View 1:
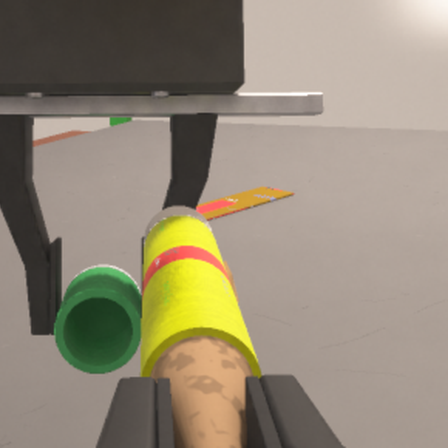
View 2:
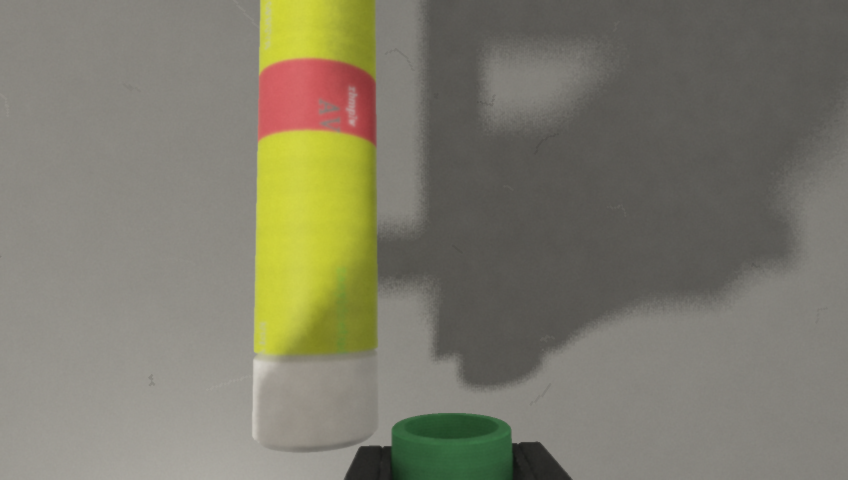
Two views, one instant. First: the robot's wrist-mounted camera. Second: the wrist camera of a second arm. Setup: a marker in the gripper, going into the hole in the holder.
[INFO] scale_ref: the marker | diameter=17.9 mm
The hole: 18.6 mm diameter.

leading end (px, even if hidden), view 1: [178, 239]
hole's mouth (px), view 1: [97, 331]
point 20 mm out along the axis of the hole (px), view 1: [92, 360]
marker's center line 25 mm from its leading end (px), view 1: [182, 265]
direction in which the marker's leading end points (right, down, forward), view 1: [-0.03, -0.03, 1.00]
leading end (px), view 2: [316, 435]
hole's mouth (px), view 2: [450, 425]
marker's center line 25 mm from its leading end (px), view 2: [317, 264]
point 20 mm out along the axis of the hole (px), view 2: [448, 322]
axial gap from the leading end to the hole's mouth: 5.3 mm
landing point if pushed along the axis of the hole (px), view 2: [316, 473]
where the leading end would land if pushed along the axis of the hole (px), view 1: [177, 234]
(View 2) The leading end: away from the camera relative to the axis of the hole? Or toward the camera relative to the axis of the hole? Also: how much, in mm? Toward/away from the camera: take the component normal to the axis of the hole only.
toward, 24.9 mm
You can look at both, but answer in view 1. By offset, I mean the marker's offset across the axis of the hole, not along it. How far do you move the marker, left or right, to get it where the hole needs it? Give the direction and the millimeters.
19.9 mm left
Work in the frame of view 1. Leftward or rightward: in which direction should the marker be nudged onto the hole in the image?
Leftward
